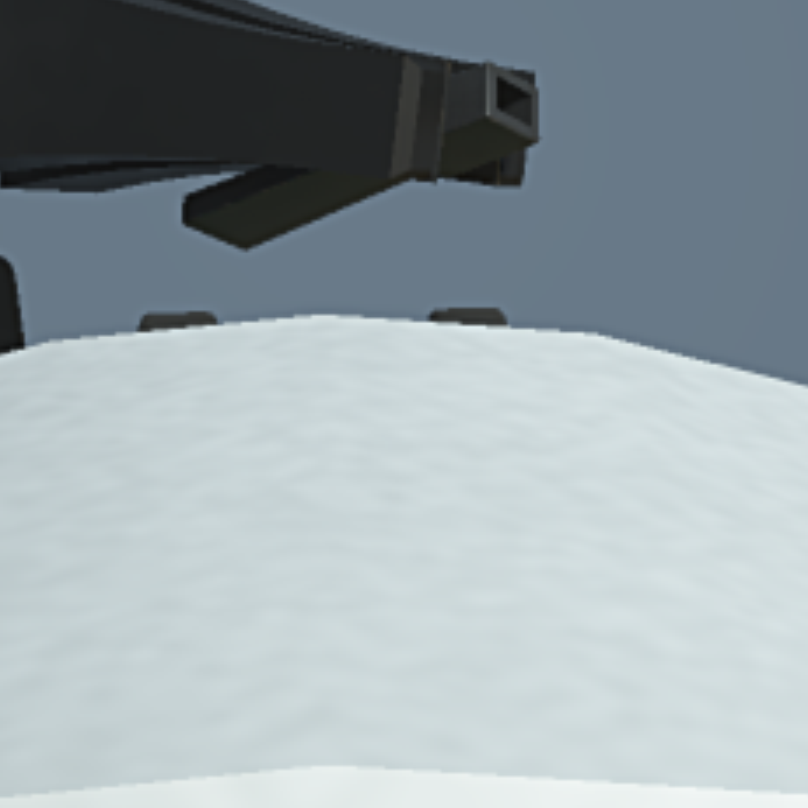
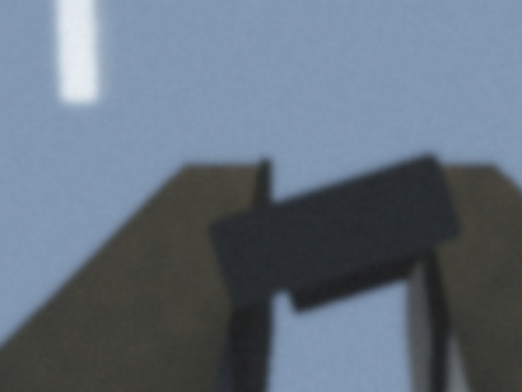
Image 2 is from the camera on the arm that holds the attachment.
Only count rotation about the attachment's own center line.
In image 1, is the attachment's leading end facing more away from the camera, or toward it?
Toward
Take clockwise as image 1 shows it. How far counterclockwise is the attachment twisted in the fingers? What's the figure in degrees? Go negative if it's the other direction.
-18
